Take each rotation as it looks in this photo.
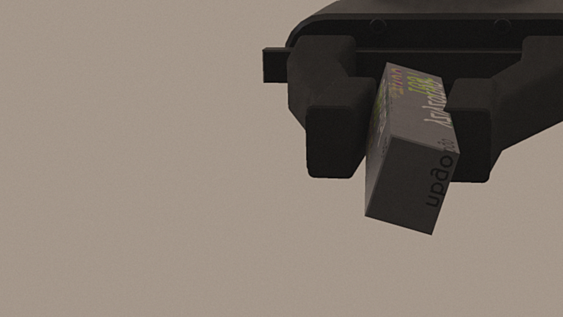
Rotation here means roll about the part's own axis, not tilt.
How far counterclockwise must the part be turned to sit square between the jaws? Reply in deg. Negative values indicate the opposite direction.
+18
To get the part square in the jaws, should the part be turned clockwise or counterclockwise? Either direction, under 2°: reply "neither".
Counterclockwise
